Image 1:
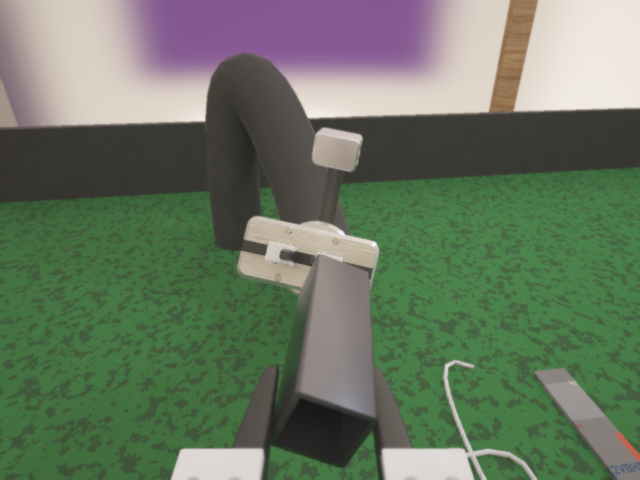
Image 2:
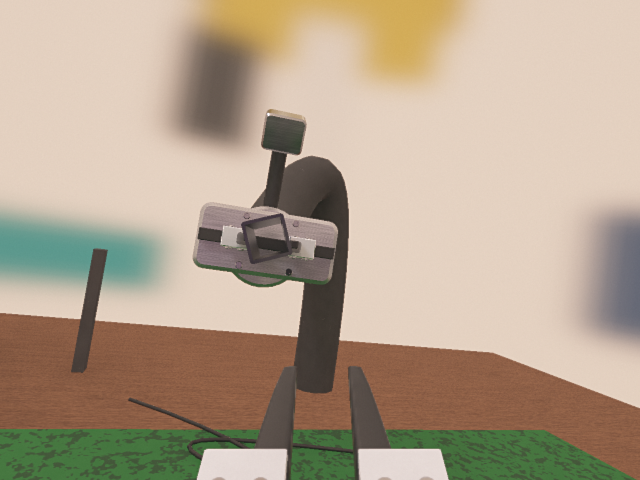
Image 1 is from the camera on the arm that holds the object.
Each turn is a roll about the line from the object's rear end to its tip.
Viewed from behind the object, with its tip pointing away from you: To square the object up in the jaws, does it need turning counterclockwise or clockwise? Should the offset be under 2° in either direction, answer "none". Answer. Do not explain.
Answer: counterclockwise
